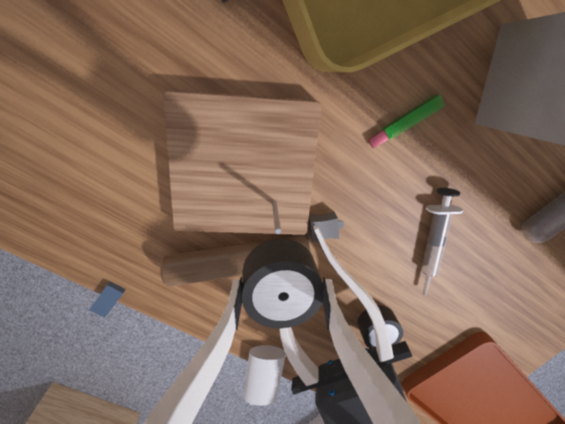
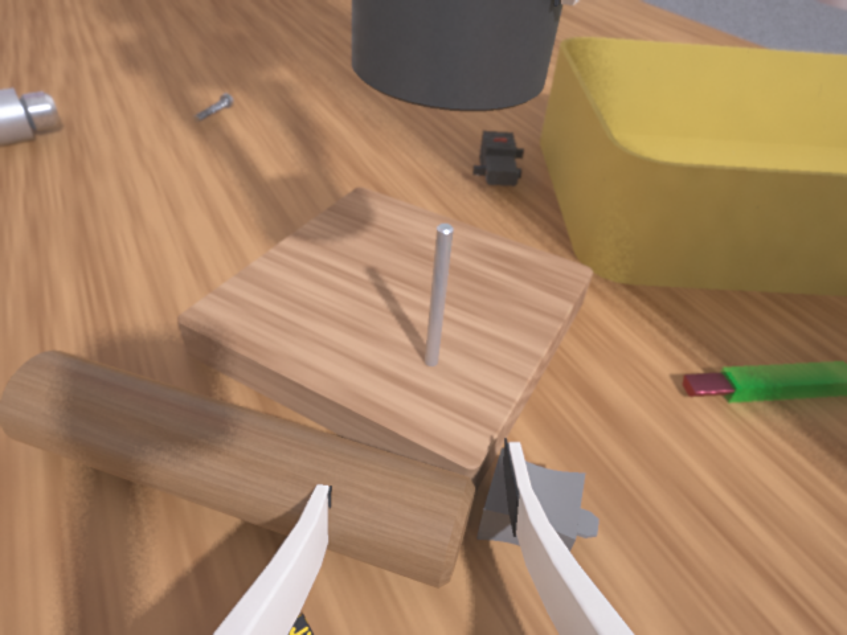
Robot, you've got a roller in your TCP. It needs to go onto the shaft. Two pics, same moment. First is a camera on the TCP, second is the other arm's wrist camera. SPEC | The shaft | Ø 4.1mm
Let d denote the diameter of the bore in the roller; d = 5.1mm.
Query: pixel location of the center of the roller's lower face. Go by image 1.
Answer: (279, 270)
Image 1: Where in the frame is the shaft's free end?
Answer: (278, 231)
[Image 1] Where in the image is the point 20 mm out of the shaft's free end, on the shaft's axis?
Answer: (280, 248)
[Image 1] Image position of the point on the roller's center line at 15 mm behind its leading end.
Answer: (282, 288)
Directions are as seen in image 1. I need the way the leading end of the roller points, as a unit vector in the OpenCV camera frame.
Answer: [-0.10, -0.40, 0.91]
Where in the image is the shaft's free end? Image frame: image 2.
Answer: (445, 226)
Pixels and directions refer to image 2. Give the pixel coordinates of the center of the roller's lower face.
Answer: (448, 72)
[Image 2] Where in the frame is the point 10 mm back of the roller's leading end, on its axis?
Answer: (454, 17)
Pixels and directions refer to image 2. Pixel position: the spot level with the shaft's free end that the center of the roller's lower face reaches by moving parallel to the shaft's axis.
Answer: (434, 231)
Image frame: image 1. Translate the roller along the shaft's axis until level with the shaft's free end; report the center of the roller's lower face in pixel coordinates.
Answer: (275, 236)
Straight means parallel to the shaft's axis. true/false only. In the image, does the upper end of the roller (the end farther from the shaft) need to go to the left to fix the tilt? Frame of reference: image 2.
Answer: true
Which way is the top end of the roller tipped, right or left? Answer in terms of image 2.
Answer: It's tipped right.
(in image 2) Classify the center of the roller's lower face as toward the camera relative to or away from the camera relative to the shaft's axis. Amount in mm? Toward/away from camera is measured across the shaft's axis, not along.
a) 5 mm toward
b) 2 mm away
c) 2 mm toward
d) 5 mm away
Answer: c
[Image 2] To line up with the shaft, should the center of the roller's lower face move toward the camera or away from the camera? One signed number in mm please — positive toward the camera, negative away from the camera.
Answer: -2
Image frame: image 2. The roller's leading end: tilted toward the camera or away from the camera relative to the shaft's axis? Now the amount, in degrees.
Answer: 0.4 degrees away
